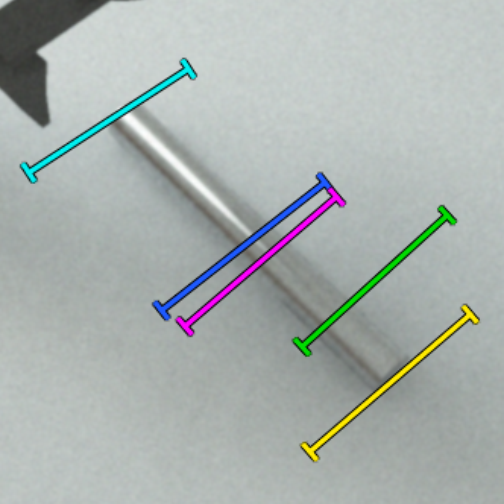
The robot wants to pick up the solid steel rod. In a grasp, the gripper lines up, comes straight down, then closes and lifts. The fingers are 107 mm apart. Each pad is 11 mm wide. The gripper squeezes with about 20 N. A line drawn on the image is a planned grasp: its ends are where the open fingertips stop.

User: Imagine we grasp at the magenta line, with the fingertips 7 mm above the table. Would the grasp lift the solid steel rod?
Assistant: Yes
